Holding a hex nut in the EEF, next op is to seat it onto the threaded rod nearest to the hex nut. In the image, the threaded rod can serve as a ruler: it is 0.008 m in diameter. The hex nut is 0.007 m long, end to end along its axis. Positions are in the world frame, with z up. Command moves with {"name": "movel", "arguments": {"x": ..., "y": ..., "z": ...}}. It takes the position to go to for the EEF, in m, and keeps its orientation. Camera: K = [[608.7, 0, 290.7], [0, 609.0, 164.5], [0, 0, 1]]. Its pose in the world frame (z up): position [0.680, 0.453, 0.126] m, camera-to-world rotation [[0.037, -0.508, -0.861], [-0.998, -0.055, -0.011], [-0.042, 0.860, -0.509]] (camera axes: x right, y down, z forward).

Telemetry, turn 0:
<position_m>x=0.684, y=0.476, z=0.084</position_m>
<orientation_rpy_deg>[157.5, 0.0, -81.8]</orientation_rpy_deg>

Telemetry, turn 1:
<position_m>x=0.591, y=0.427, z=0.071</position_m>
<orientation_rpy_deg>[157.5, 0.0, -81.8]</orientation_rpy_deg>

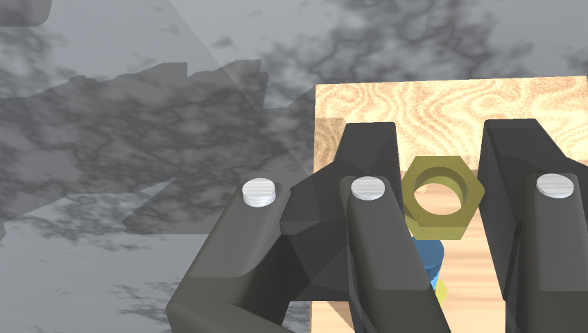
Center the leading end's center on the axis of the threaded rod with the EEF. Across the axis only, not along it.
{"name": "movel", "arguments": {"x": 0.591, "y": 0.427, "z": 0.070}}
